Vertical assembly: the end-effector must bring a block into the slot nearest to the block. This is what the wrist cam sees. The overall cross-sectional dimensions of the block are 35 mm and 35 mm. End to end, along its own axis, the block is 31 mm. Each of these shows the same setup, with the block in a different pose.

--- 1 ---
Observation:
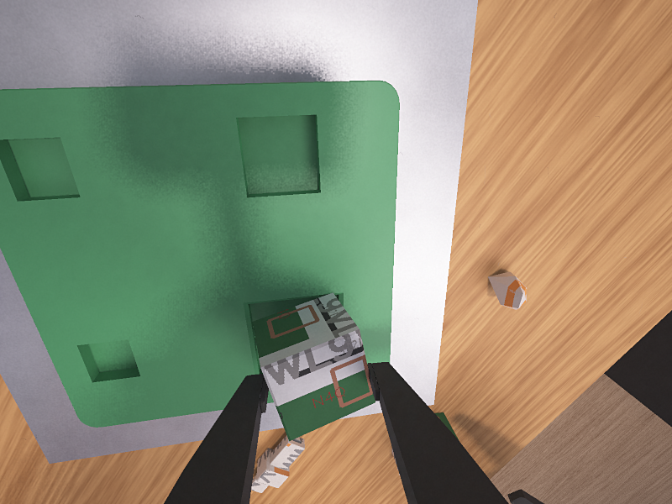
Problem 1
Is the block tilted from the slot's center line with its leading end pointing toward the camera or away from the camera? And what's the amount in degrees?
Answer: Away, 3 deg

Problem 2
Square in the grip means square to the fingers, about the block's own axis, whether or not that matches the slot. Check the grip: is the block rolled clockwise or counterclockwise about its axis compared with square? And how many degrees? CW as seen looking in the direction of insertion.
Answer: Counterclockwise, 10 deg

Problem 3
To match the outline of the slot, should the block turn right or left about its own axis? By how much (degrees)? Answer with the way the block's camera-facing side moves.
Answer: Right, 10 deg
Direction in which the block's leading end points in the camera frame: [-0.31, -0.31, 0.90]

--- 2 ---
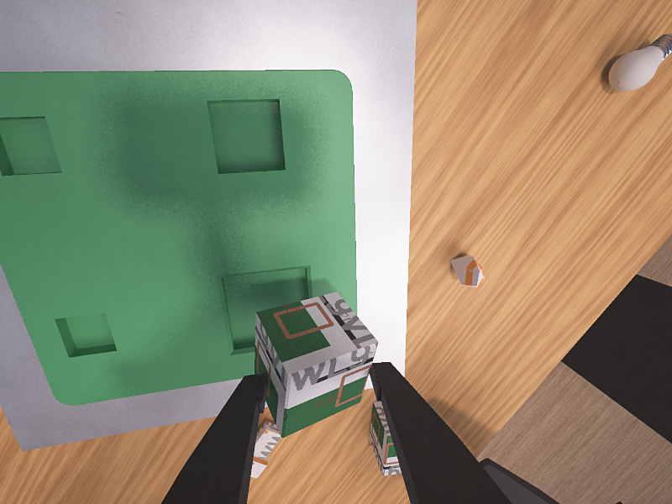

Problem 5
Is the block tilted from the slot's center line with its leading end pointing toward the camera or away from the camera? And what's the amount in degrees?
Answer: Toward, 17 deg

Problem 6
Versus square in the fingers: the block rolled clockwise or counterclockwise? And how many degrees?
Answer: Clockwise, 10 deg

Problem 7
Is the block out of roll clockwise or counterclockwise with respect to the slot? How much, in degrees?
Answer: Clockwise, 6 deg
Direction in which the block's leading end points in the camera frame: [-0.50, -0.52, 0.70]

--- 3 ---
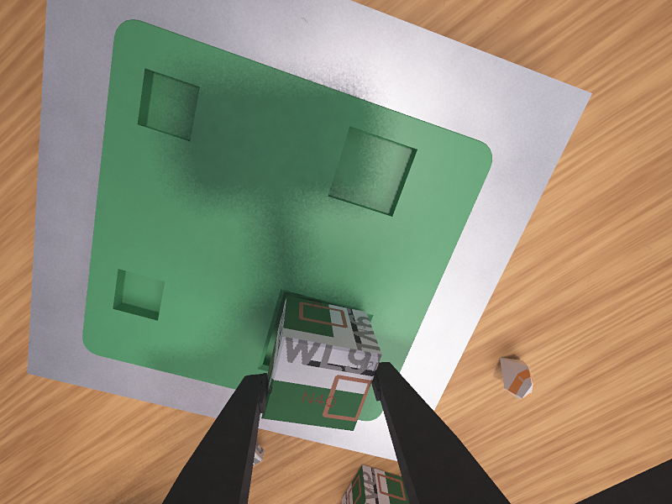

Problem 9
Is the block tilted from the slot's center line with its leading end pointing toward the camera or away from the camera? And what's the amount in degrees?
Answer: Toward, 1 deg

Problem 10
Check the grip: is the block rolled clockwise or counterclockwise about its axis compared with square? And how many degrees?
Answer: Clockwise, 18 deg

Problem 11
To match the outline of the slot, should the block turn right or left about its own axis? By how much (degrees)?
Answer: Right, 2 deg
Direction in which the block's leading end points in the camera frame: [-0.09, -0.33, 0.94]

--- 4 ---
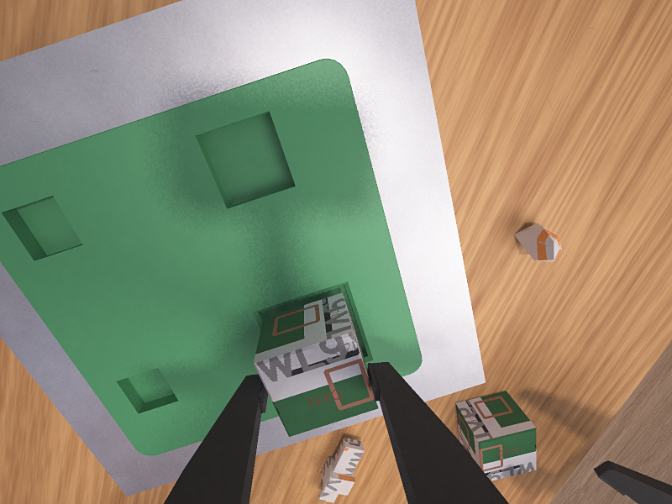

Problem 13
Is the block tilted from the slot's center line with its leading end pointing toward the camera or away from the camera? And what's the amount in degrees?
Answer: 0 deg

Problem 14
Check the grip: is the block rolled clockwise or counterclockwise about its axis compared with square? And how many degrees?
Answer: Counterclockwise, 15 deg

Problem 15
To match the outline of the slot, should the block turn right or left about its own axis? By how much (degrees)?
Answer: 0 deg
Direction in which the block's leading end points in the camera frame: [-0.09, -0.33, 0.94]

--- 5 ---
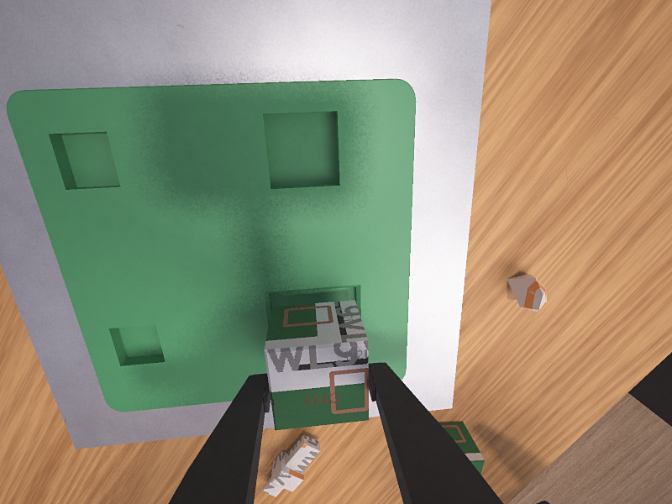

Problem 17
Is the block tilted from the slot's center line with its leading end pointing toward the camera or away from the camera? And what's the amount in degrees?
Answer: 0 deg

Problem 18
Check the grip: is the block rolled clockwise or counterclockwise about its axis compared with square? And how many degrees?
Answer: 0 deg

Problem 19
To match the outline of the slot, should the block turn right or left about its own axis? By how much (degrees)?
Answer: 0 deg
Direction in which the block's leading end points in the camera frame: [-0.09, -0.33, 0.94]

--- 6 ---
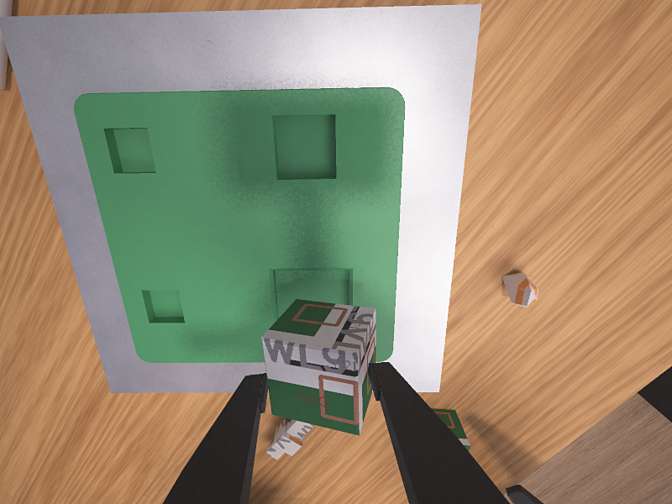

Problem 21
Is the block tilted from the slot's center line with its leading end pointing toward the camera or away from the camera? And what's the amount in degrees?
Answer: Toward, 2 deg

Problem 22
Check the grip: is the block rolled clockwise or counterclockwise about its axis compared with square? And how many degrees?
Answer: 0 deg

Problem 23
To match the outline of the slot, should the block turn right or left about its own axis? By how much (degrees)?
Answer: Right, 1 deg
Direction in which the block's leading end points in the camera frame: [0.31, -0.33, 0.89]

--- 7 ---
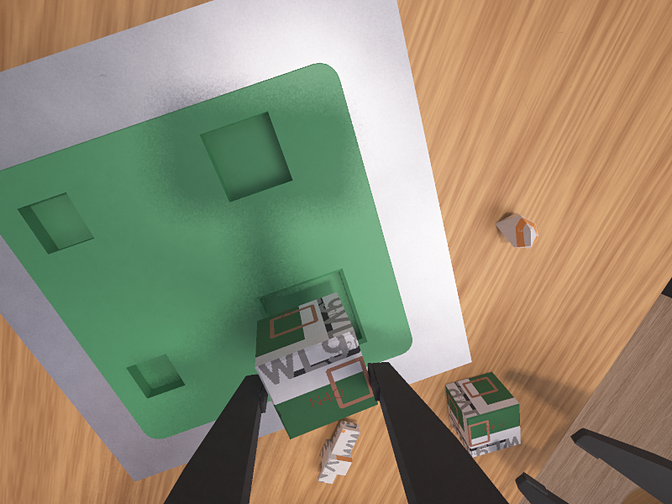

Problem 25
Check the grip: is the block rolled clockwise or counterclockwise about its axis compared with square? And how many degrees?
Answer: Counterclockwise, 14 deg

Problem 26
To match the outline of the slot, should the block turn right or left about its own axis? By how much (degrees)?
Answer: Left, 1 deg
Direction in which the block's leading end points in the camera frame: [-0.19, -0.32, 0.93]

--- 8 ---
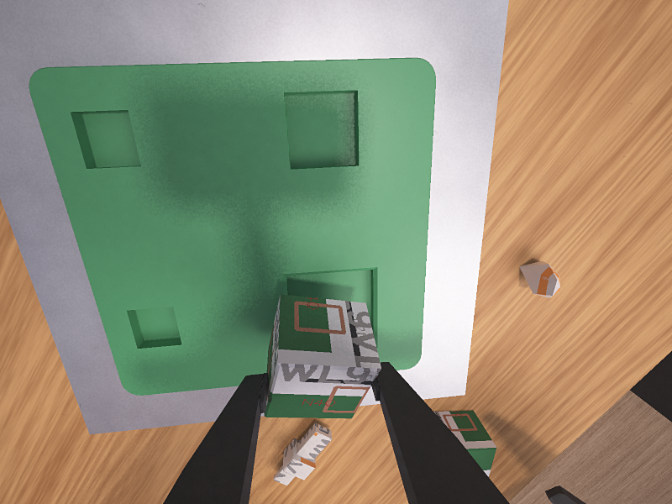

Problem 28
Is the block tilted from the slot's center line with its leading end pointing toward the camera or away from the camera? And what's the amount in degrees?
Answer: Toward, 20 deg

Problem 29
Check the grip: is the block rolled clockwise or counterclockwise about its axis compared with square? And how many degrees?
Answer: Clockwise, 15 deg

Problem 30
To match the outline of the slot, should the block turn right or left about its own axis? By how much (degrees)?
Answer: Left, 15 deg
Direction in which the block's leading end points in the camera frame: [-0.10, -0.63, 0.77]
